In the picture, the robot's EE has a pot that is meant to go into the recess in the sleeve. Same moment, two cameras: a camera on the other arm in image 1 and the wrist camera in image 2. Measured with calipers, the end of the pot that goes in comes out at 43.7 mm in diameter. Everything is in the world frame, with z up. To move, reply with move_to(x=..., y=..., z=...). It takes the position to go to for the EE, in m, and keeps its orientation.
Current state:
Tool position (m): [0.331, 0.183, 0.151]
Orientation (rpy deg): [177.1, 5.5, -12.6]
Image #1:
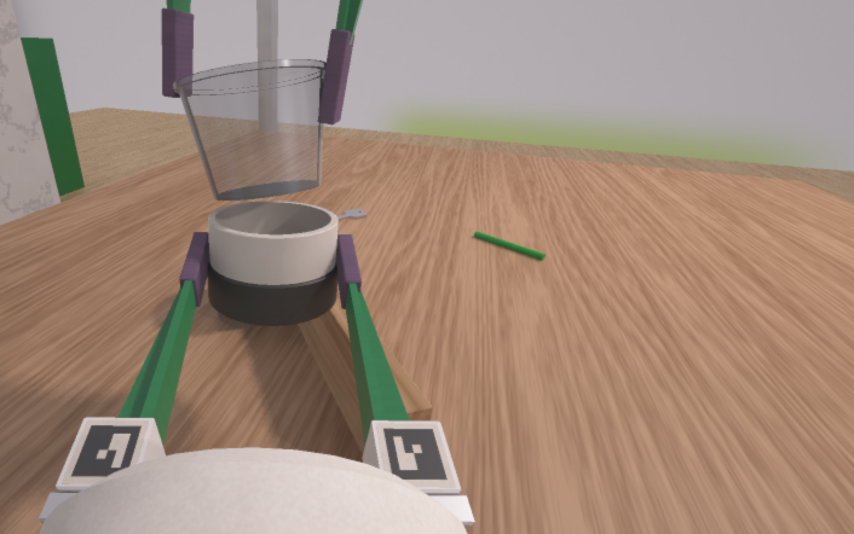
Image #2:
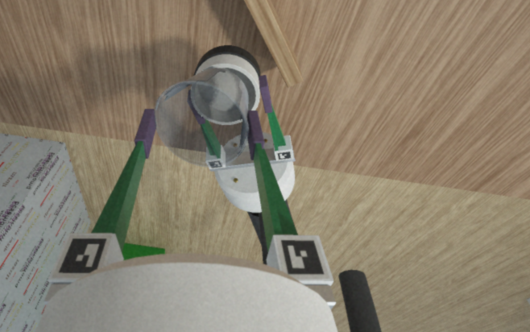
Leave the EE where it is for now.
move_to(x=0.331, y=0.183, z=0.151)
